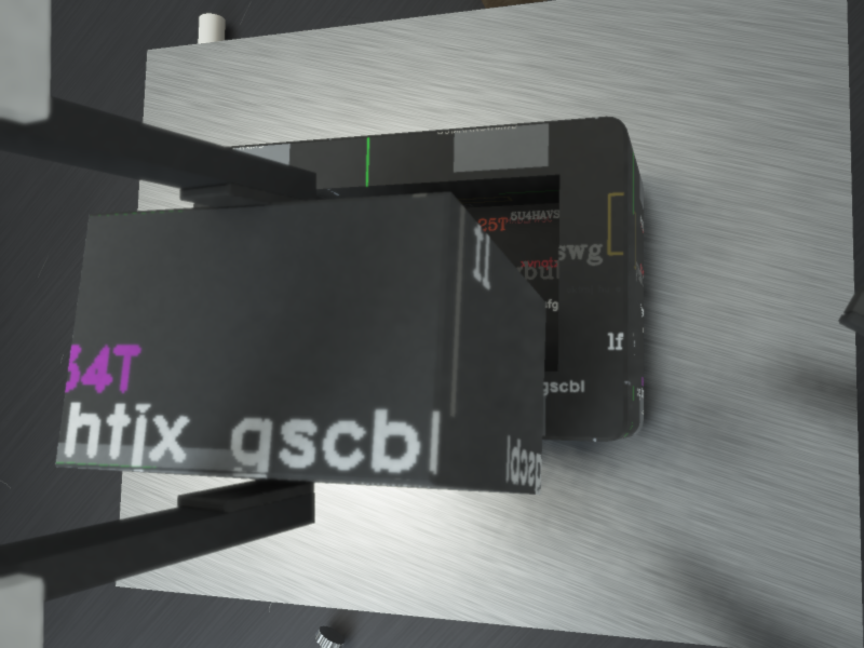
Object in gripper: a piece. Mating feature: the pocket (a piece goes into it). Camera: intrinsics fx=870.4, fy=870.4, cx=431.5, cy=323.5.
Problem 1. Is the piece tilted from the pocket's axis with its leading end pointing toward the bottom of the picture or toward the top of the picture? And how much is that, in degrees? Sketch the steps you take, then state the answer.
Leading end at [407, 395]
50 mm back along its center line: [297, 354]
If it were straight, that would be at [298, 386]
The difference has a component of 29.7 px toward the top of the picture
At about 6.6 px/mm, that's 29.7 / 6.6 = 4.5 mm
Its tail end leans asin(4.5 / 50) = 5° that way, so its leading end points toward the bottom of the picture
So: 5° down
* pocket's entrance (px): [419, 275]
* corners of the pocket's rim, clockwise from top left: [296, 190], [559, 174], [558, 371], [289, 369]
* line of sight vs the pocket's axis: 21°
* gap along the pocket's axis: 3.4 mm
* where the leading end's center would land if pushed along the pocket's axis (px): [413, 395]
